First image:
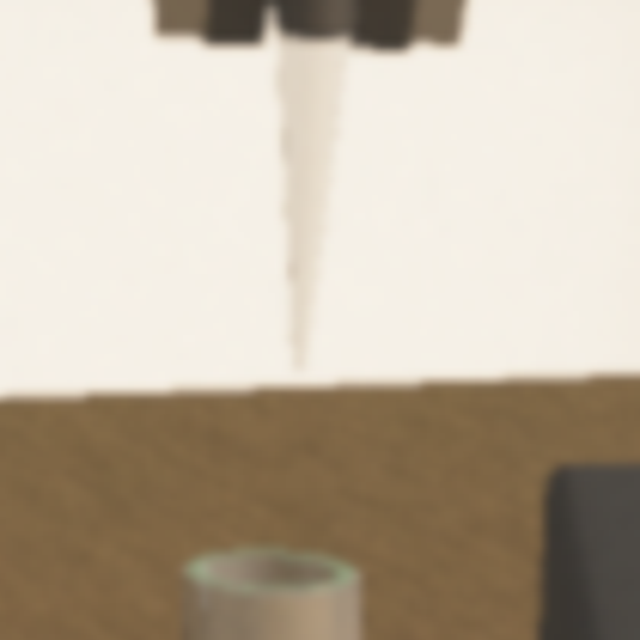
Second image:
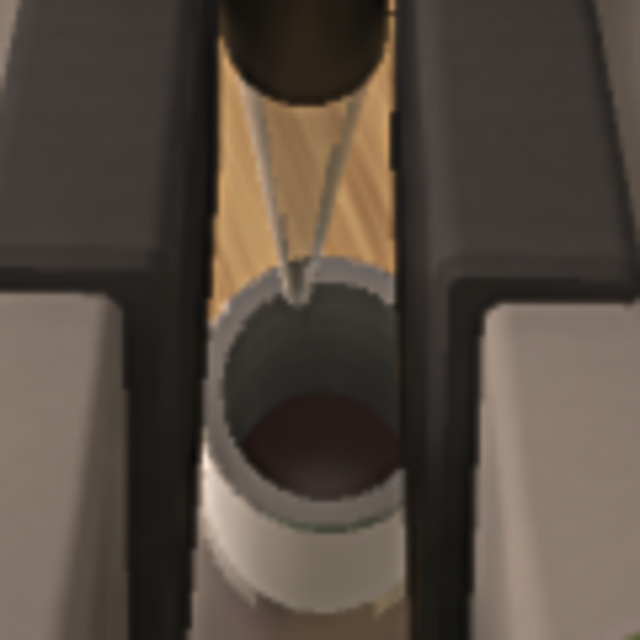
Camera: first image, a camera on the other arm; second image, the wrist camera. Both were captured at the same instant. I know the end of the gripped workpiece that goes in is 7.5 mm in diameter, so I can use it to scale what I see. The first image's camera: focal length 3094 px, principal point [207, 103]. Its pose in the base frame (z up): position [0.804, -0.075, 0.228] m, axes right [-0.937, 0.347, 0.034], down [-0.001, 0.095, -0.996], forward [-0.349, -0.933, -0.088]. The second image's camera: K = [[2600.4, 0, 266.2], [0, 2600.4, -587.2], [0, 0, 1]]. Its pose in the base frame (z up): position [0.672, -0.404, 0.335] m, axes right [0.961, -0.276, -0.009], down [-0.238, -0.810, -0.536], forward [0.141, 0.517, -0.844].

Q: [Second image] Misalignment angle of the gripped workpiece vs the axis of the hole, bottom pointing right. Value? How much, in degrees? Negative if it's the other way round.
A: -1
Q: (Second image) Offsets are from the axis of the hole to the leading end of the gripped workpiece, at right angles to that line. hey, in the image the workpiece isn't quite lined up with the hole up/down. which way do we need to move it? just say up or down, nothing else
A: down
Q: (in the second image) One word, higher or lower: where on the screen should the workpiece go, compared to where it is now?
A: lower
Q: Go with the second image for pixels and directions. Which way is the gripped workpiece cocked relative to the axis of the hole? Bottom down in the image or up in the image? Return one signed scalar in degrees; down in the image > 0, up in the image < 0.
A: +7
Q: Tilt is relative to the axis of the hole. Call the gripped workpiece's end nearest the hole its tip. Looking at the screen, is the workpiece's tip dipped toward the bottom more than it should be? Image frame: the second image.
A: Yes
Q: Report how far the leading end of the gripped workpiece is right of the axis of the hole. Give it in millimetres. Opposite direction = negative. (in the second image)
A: -2.0
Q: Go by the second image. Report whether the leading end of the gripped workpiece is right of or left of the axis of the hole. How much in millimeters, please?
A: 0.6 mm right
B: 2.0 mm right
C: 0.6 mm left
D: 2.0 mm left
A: D
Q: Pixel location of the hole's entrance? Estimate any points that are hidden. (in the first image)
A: [271, 571]
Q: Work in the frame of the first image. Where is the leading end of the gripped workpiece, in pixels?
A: [299, 368]
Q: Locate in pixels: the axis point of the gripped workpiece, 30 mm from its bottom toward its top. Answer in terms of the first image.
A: [310, 83]
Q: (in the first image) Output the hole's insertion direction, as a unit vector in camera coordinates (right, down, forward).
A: [-0.03, 1.00, 0.09]
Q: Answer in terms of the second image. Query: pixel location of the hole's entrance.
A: [327, 389]
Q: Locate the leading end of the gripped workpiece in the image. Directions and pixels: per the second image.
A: [297, 293]
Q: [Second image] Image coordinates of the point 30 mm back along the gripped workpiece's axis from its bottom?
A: [303, 79]
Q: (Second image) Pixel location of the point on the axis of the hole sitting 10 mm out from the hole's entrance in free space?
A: [328, 355]
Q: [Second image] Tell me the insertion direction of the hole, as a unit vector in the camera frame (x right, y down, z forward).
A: [0.01, 0.54, 0.84]
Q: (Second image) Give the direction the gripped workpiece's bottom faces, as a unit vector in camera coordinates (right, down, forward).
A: [0.00, 0.63, 0.77]
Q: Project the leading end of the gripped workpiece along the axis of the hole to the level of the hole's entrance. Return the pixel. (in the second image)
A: [297, 373]
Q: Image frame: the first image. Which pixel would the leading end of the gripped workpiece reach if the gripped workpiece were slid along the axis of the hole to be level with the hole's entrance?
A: [291, 574]
